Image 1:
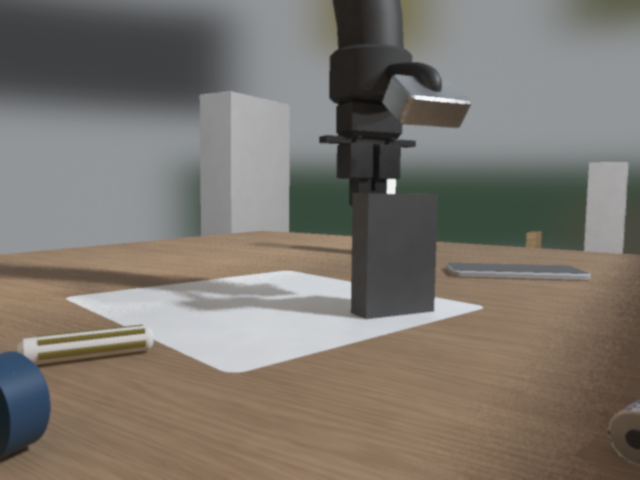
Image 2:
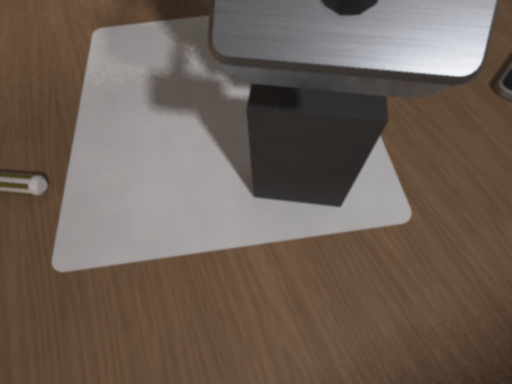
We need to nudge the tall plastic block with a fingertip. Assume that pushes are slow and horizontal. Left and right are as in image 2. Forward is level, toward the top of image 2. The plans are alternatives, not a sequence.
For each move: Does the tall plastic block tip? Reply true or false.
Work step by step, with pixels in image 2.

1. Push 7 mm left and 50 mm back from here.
Center of mass: (305, 152)
Path: (315, 59) to (311, 124)
The push is 88 mm up, and the edge of the base is 12 mm past the center of mass.
Tipping takes table friction over about 0.1, and most tables have more.
Answer: true

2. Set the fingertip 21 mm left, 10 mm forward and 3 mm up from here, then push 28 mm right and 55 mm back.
Center of mass: (305, 152)
Path: (280, 44) to (337, 112)
The push is 92 mm up, and the edge of the base is 14 mm past the center of mass.
Tipping takes table friction over about 0.2, and most tables have more.
Answer: true
